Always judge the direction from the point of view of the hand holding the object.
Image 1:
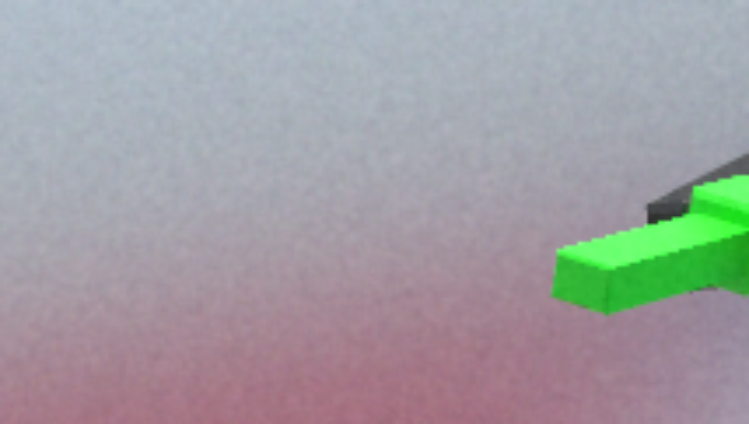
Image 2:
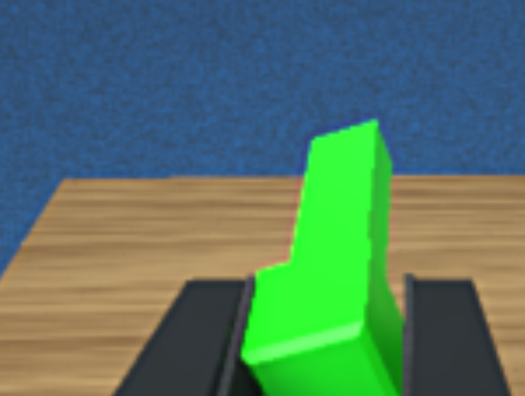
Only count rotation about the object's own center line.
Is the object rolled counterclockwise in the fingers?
yes
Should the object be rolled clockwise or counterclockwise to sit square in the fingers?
clockwise
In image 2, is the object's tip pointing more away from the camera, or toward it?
away
